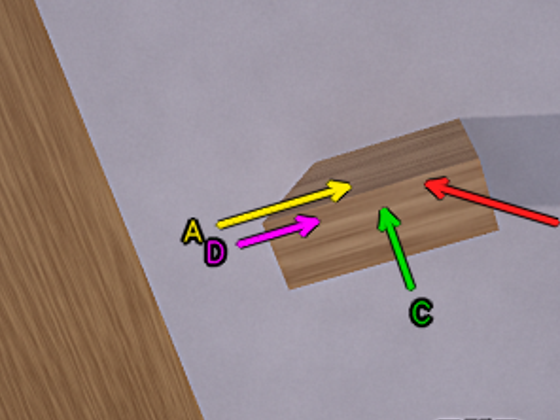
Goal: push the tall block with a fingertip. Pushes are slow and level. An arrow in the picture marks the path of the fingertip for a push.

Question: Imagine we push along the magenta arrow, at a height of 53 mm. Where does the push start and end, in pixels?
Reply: From [240, 244] to [315, 221]

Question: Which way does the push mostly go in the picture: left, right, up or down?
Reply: right

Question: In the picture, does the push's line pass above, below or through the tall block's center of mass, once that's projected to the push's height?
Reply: Through it

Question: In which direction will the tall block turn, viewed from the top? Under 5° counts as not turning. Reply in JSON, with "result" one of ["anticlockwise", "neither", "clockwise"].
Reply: {"result": "neither"}
